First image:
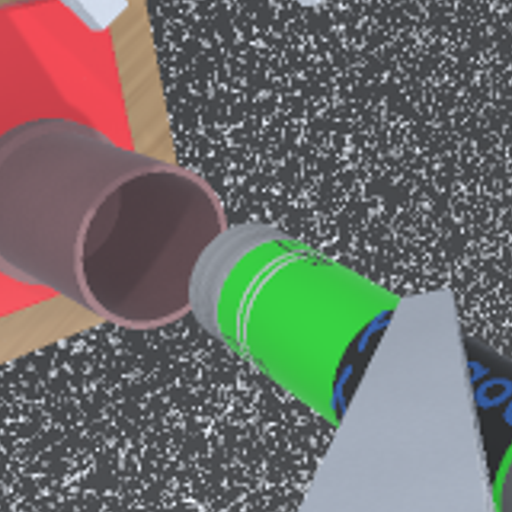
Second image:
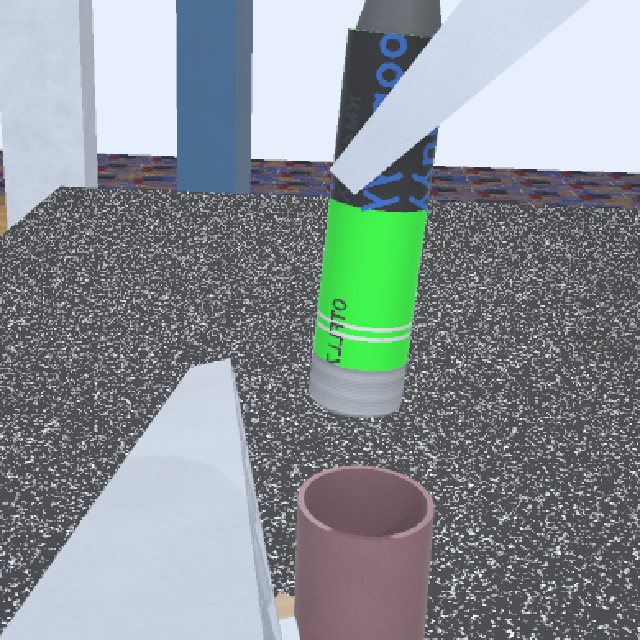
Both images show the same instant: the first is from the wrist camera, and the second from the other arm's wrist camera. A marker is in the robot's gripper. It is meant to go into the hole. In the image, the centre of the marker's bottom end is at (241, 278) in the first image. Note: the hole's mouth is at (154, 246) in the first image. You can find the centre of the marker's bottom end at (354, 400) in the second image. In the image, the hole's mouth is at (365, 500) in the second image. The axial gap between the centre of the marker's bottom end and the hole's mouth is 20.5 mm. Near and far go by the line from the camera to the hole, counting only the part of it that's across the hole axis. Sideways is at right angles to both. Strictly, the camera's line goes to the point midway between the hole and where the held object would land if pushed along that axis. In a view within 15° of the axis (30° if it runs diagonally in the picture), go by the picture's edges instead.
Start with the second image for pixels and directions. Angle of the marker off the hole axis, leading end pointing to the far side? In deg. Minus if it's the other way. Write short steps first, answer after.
If it were straight, the marker would be seen about 64° from end-on
It's seen about 67° from end-on
Its back end leans 67 - 64 = 3° to the far side, so its leading end points to the near side
So: -3
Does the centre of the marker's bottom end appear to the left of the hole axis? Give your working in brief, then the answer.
Leading end at (354, 400), hole at (365, 500)
Gap along the axis ≈ 20.5 mm
Pushed straight in, it lands at (349, 489)
Its miss has a component of 16.0 px left
Scale that way ≈ 4.87 px/mm
Offset = 16.0 / 4.87 = 3.3 mm
So: yes
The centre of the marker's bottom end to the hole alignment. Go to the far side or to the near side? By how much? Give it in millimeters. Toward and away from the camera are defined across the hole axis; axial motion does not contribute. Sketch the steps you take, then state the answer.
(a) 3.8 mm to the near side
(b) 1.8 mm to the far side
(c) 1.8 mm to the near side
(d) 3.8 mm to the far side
The second image: leading end at (354, 400), hole at (365, 500)
The first image: leading end at (241, 278), hole at (154, 246)
Let g be the gap along the axis, d the offset away from the second image's camera, and s the offset to the right in the second image
s ≈ -3.3 mm
In the second image it looks 19.4 mm out along the axis: 0.85 g + 0.53 d = 19.4
In the first image it looks -0.9 mm across the axis (down is positive): 0.51 d + 0.86 s = -0.9
Solving: g = 20.5 mm, d = 3.8 mm
So: a
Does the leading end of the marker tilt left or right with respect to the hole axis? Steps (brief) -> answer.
Leading end at (354, 400)
50 mm back along its center line: (383, 157)
If it were straight, that would be at (365, 159)
The difference has a component of 17.9 px right
At about 5.31 px/mm, that's 17.9 / 5.31 = 3.4 mm
Its back end leans asin(3.4 / 50) = 4° that way, so its leading end points left
So: left
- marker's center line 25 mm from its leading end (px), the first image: (325, 332)
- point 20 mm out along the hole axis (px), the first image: (212, 272)
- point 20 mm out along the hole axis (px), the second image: (370, 412)
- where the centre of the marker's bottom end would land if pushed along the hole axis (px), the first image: (179, 252)
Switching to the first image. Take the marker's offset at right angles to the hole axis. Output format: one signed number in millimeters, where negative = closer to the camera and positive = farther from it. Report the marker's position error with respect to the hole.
4.9
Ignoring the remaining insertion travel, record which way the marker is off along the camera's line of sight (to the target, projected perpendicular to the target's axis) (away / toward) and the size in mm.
Away, 4.9 mm
